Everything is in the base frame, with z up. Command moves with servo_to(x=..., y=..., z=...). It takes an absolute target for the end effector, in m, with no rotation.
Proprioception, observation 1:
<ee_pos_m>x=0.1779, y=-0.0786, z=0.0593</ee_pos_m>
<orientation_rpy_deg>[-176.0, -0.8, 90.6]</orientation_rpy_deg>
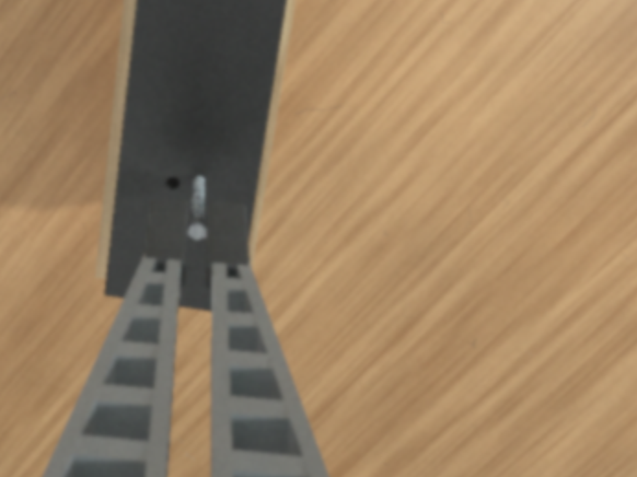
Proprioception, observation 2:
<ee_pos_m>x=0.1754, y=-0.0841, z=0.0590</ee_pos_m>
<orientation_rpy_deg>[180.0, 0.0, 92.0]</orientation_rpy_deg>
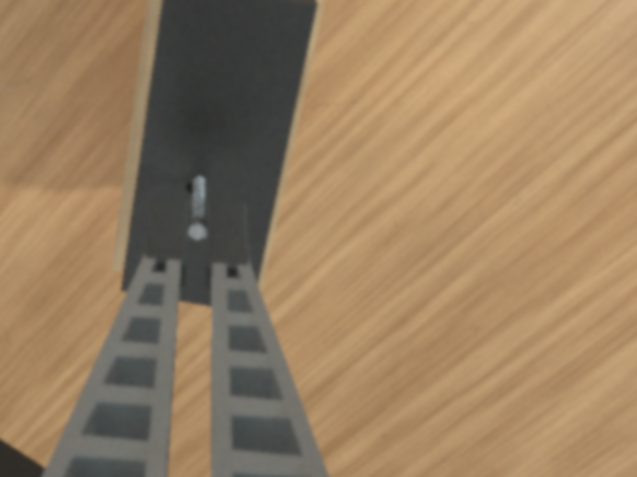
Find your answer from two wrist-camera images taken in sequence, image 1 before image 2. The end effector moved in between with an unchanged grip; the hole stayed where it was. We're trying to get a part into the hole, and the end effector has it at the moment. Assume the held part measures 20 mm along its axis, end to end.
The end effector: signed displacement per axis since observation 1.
x=-0.0025, y=-0.0055, z=-0.0003
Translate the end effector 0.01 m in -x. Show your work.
Now at x=0.1754, y=-0.0841, z=0.0590
Move by x=-0.0100, y=0.0000, z=0.0000
x: 0.1754 - 0.0100 = 0.1654
y: -0.0841 + 0.0000 = -0.0841
z: 0.0590 + 0.0000 = 0.0590
=> servo_to(x=0.1654, y=-0.0841, z=0.0590)
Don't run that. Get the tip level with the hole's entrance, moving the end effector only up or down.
servo_to(x=0.1754, y=-0.0841, z=0.0579)
